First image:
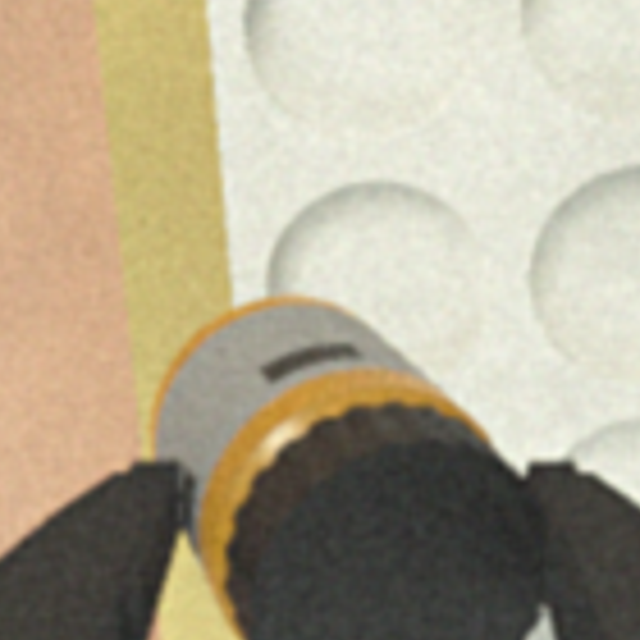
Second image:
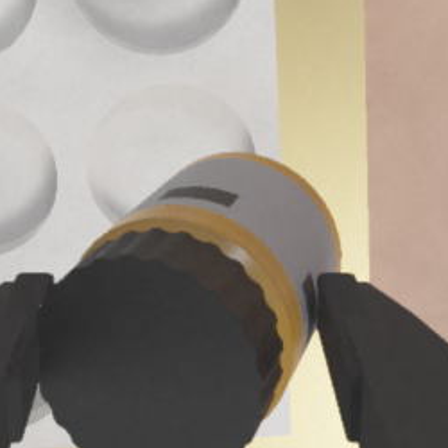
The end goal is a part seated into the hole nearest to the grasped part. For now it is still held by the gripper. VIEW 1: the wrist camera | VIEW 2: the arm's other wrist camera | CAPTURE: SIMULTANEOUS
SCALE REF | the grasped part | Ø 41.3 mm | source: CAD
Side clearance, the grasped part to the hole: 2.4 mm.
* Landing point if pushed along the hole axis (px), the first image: (294, 303)
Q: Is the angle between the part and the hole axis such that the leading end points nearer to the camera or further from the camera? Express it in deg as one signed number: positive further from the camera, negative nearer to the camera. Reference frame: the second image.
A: 1.3
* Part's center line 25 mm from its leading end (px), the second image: (207, 292)
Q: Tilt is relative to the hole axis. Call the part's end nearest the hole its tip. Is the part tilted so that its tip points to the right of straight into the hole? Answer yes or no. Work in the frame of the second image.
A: yes
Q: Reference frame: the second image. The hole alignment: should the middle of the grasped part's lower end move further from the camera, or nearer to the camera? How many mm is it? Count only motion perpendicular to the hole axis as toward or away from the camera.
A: 2.0 mm further
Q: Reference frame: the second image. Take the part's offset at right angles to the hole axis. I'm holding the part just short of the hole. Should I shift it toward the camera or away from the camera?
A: I should shift it away from the camera.
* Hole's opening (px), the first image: (377, 291)
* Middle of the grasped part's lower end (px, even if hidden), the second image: (246, 244)
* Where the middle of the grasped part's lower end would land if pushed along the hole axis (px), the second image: (234, 157)
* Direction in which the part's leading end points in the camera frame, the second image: [0.34, -0.21, 0.92]
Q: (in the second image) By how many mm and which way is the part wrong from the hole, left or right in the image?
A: 16.9 mm right
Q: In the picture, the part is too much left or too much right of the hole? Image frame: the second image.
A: Too much right
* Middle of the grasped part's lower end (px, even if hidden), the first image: (276, 415)
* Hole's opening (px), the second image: (171, 167)
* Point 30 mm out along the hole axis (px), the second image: (168, 206)
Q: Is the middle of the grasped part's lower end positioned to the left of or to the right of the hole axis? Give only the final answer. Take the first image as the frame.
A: Left
